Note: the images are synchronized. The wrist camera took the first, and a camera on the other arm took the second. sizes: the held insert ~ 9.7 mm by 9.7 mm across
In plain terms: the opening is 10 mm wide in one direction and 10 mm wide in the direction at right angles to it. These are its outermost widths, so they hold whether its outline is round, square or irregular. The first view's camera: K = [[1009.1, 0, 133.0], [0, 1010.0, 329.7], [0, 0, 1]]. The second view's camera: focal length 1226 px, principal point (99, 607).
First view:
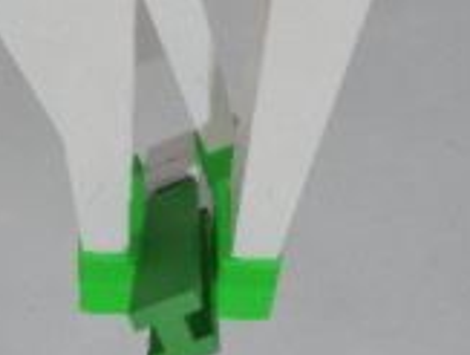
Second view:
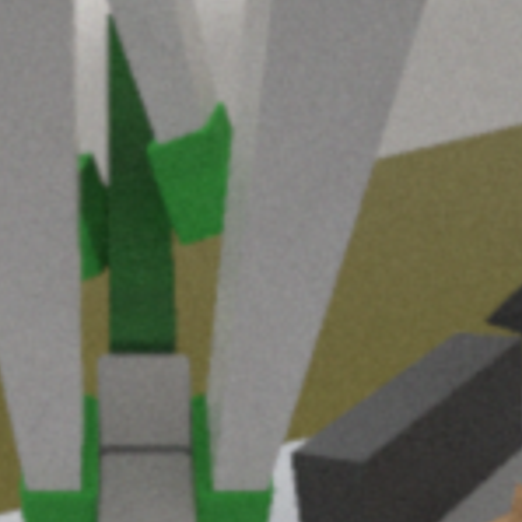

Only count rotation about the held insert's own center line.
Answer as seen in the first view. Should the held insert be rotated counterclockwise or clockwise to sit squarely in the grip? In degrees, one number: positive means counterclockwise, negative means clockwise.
-25
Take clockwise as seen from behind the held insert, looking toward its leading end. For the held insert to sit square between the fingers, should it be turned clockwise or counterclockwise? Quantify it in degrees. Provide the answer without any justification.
25° clockwise
